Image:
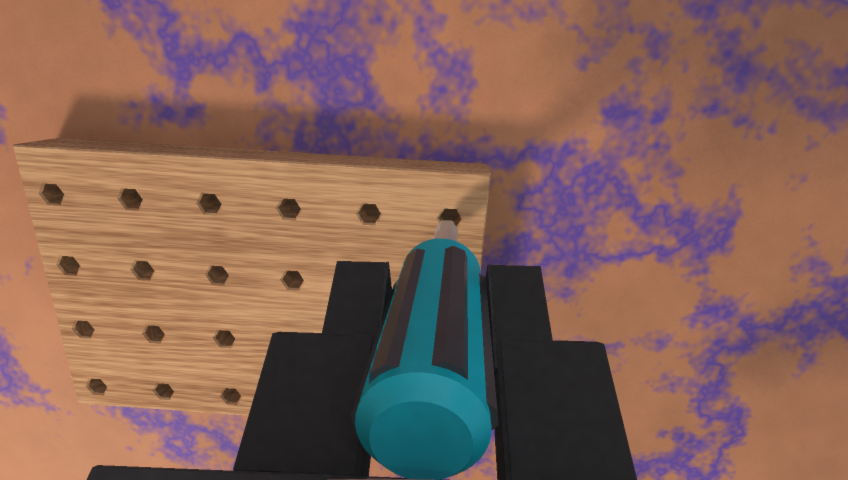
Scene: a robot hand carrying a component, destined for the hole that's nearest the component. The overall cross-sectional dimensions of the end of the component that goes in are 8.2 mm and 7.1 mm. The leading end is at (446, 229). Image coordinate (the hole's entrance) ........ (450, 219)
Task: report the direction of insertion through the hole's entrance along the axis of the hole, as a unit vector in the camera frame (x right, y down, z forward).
[0.04, -0.34, 0.94]

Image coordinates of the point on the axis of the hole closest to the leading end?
(450, 224)

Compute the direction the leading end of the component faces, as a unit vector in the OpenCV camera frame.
[0.09, -0.37, 0.93]

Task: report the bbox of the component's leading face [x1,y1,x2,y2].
[437, 221, 455, 237]

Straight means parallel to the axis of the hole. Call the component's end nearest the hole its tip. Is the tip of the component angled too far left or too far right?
Too far right

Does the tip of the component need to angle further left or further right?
Further left

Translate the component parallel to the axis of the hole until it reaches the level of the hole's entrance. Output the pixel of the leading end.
(446, 223)

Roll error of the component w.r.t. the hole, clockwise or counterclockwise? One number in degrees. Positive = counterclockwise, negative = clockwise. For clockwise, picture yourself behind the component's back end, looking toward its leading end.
2.4

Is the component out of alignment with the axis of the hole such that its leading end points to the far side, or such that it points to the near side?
near side

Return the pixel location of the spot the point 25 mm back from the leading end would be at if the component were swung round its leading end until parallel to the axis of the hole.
(447, 254)

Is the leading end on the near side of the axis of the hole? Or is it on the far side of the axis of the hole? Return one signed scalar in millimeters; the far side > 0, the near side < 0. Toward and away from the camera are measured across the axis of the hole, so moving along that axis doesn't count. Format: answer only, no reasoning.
1.8

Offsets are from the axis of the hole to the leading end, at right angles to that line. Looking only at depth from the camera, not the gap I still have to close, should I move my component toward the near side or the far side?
Toward the near side.
